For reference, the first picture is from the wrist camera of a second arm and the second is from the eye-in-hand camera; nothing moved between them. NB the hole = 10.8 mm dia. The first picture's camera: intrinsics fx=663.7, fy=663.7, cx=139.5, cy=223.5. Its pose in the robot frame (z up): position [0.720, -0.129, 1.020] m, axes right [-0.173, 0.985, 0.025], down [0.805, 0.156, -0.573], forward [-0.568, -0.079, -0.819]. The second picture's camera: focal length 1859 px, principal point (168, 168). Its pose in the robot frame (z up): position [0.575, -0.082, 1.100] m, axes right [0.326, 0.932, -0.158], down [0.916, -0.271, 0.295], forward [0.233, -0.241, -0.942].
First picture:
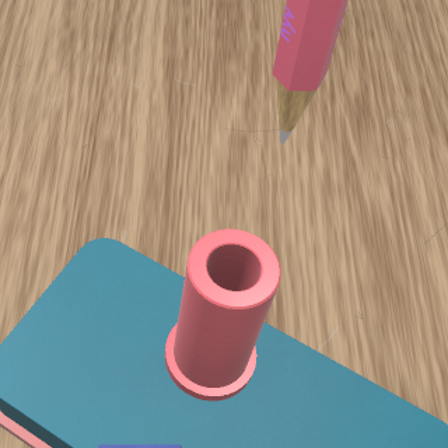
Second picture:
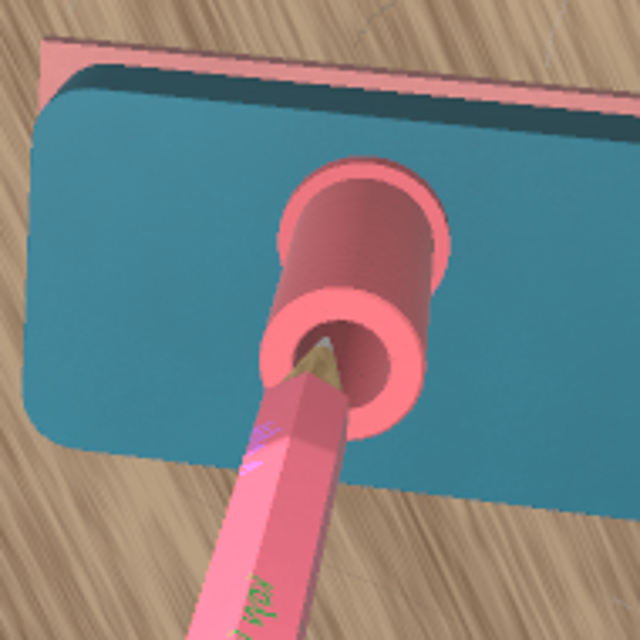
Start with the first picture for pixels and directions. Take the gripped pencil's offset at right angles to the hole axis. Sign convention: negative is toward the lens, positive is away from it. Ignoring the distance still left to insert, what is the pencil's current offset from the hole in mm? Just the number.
13
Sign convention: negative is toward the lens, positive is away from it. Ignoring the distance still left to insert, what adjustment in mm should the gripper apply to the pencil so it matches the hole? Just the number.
-13
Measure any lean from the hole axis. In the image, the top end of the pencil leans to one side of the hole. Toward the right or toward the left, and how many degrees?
Toward the left, 2°
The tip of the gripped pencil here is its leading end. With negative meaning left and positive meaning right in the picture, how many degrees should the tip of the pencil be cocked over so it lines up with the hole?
-2°
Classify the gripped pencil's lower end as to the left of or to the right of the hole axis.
right
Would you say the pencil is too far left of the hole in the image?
No
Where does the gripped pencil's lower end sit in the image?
(282, 142)
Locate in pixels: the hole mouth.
(234, 266)
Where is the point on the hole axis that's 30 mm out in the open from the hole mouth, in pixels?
(260, 168)
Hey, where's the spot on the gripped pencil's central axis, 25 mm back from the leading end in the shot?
(310, 28)
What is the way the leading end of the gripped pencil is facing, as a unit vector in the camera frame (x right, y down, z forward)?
[0.01, 0.56, 0.83]
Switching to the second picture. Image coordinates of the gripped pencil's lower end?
(325, 340)
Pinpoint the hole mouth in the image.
(341, 366)
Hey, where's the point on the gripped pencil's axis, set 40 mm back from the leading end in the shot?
(270, 552)
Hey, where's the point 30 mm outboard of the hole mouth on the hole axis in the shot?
(319, 490)
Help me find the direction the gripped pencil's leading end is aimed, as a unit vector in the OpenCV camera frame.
[0.19, -0.32, 0.93]
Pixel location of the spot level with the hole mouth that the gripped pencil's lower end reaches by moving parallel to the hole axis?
(343, 257)
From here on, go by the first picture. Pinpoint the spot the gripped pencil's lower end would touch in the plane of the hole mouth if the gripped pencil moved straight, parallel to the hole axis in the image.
(259, 219)
